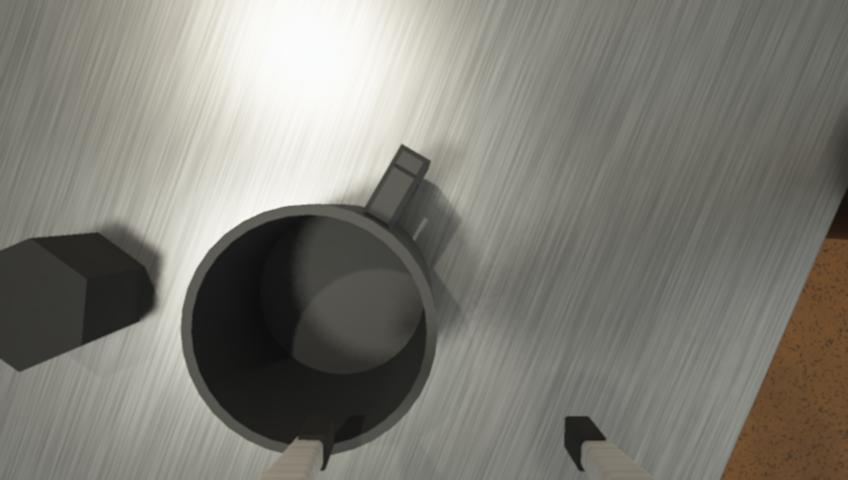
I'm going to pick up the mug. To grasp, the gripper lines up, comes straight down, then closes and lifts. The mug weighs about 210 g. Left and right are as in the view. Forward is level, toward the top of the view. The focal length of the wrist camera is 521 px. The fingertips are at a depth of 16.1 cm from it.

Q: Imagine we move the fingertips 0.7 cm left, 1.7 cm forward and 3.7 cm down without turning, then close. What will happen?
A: It's held firmly, and lifts cleanly.

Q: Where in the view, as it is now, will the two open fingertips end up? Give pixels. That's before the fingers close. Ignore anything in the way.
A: [332, 345] and [520, 346]
